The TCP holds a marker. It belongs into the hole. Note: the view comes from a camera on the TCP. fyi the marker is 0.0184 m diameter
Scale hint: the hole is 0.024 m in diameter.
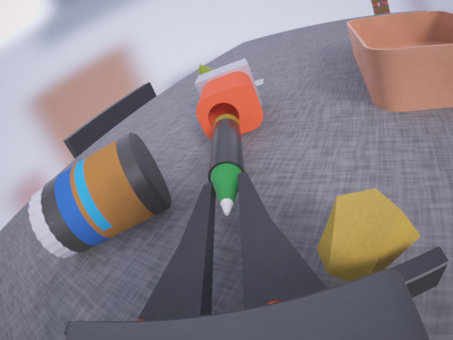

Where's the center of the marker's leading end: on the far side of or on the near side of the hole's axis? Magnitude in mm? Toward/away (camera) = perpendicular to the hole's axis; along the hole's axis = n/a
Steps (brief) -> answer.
Leading end at x=226, y=125, hole at x=223, y=117
Gap along the axis ≈ 17.4 mm
Pushed straight in, it lands at x=226, y=116
Its miss has a component of 0.7 px to the near side
Scale that way ≈ 1.22 px/mm
Offset = 0.7 / 1.22 = 0.6 mm
=> near side, 0.6 mm

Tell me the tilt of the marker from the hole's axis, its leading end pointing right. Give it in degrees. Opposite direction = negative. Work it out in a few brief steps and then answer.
Leading end at x=226, y=125
50 mm back along its center line: x=226, y=162
If it were straight, that would be at x=226, y=162
The difference has a component of 0.1 px left
At about 1.88 px/mm, that's 0.1 / 1.88 = 0.1 mm
Its back end leans asin(0.1 / 50) = 0° that way
=> 0
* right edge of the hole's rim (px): x=239, y=117
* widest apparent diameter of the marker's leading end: 23 px
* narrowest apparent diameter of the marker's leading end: 21 px
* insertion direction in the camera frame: [0.00, -0.54, 0.84]
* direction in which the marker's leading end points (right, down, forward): [0.00, -0.54, 0.84]
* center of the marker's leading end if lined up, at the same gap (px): x=223, y=126
